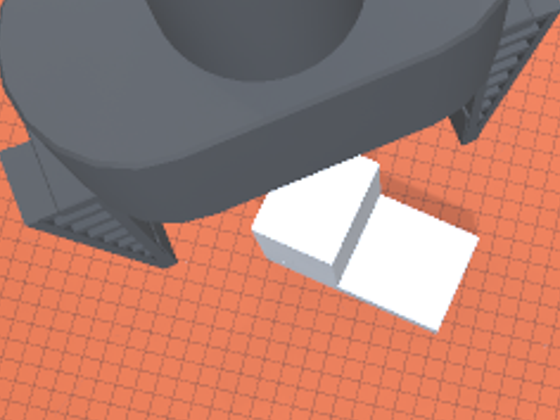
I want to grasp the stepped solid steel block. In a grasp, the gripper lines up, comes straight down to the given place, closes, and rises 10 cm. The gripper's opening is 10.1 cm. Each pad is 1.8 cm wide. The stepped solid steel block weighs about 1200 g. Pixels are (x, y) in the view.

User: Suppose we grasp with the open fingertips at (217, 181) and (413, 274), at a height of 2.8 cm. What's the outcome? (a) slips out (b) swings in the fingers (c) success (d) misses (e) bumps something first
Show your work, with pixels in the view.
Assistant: Way in: clear.
The fingers overlap it by 3.5 cm from their tips.
Width at the pads: 3.8 cm
Once gripped, the pads press on it head-on.
Weight: about 1200 g
Center of mass: (338, 224), 1.1 cm horizontally from the middle of where it's gripped
The pads can hold that.
Answer: c
